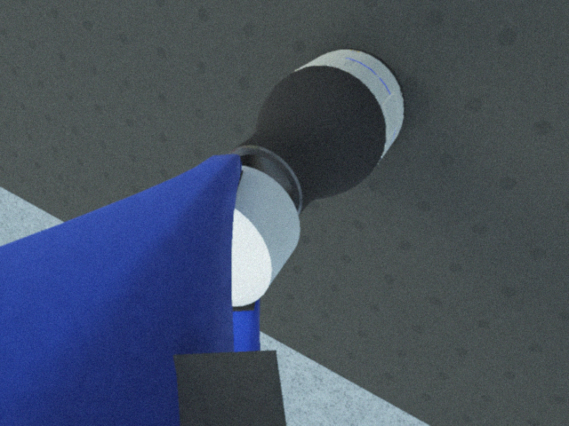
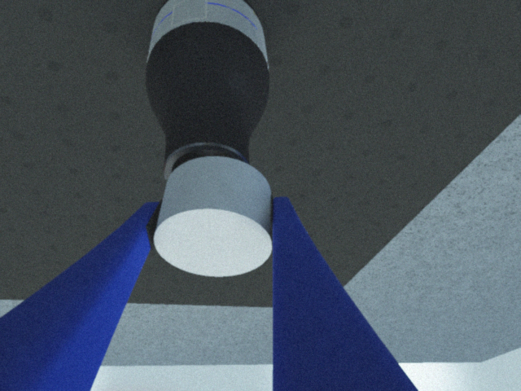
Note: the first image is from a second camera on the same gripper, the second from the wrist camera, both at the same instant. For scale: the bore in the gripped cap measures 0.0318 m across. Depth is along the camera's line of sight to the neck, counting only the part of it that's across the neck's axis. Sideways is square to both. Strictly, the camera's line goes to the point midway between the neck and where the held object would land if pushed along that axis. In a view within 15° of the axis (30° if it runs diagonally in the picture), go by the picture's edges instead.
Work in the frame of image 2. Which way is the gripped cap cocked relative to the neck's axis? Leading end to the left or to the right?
right
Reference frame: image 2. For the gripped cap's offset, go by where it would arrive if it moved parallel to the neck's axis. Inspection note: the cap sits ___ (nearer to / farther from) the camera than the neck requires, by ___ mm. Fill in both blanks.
Nearer to, 1.8 mm
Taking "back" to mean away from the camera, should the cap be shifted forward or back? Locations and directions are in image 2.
back
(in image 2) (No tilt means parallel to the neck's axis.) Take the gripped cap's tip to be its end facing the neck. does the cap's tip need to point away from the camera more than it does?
no
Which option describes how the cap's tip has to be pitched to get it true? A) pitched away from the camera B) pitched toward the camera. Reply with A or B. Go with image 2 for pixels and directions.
B
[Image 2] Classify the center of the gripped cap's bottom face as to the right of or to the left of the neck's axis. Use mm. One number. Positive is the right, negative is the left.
4.1
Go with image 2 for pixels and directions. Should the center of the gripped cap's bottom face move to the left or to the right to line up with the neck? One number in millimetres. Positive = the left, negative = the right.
4.1
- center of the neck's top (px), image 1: [258, 190]
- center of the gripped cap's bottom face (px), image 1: [247, 218]
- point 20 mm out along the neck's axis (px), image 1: [224, 221]
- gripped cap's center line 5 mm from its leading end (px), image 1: [239, 225]
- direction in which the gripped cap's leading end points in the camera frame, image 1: [0.38, -0.45, 0.81]
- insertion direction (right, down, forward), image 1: [0.45, -0.50, 0.74]
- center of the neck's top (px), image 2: [207, 174]
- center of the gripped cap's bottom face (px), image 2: [219, 194]
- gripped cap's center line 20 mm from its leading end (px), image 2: [213, 243]
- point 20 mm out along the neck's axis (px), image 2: [206, 221]
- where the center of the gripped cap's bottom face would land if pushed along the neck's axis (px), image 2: [218, 171]
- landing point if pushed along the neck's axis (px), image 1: [263, 201]
